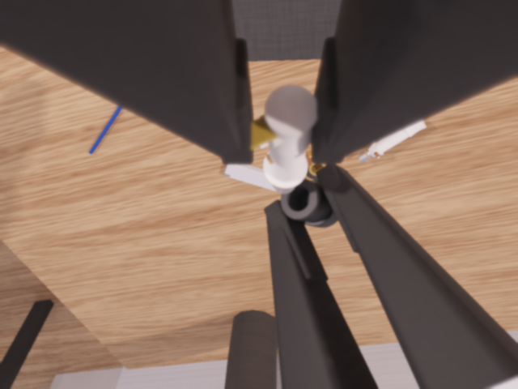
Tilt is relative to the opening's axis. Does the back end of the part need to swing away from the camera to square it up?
Yes

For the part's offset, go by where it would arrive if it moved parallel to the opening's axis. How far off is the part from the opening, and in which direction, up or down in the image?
5 mm up

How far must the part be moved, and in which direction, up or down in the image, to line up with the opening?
5 mm down

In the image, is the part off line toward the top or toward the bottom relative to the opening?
Toward the top

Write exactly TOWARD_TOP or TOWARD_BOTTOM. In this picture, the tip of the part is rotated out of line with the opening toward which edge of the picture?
TOWARD_BOTTOM

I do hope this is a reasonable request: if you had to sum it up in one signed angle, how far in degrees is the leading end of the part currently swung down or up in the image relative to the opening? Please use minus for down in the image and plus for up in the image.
-13.5°

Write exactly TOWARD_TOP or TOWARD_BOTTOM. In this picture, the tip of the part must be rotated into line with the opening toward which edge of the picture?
TOWARD_TOP

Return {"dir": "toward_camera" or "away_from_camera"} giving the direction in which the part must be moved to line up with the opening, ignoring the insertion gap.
{"dir": "toward_camera"}

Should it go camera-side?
Yes.
